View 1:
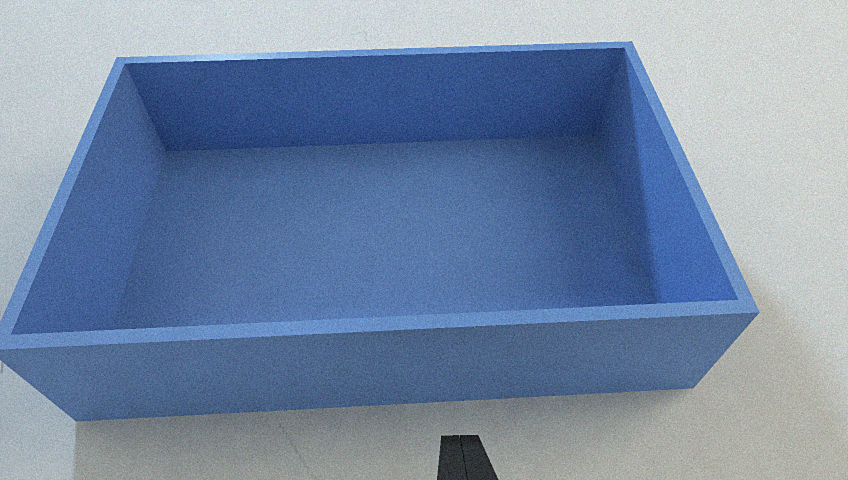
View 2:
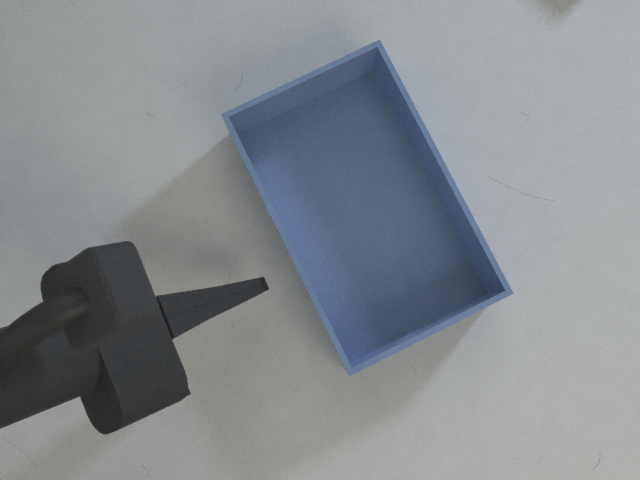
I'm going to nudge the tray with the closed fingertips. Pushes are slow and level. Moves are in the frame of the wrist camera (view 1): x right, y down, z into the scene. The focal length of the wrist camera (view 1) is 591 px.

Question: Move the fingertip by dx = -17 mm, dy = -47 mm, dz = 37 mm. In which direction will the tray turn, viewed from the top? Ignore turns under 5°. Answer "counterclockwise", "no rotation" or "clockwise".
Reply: no rotation
